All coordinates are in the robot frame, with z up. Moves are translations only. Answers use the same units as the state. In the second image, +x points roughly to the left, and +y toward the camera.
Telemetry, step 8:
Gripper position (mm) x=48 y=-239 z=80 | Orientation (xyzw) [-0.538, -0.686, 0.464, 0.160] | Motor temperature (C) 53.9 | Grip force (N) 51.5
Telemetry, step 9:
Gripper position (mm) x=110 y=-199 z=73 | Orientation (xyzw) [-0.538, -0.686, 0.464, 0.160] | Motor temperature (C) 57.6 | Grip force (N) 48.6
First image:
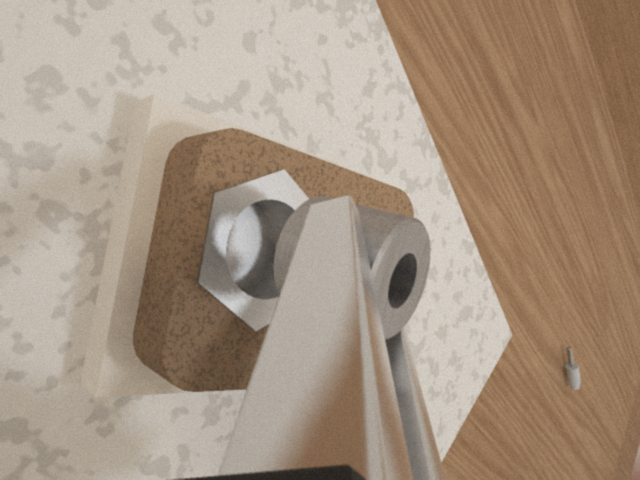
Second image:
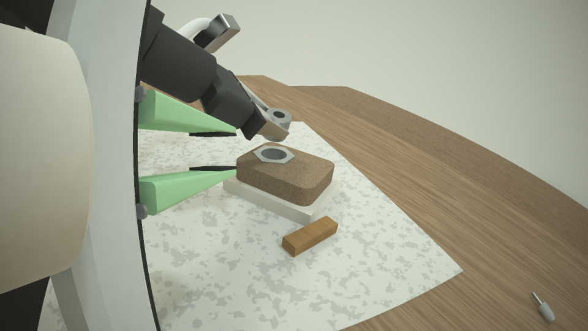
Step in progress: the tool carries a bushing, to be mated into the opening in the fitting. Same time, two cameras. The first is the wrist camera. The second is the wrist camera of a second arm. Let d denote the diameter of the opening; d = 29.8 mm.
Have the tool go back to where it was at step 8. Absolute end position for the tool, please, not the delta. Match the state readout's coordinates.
x=48 y=-239 z=80
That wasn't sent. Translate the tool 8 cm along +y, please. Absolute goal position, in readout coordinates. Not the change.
x=110 y=-119 z=73
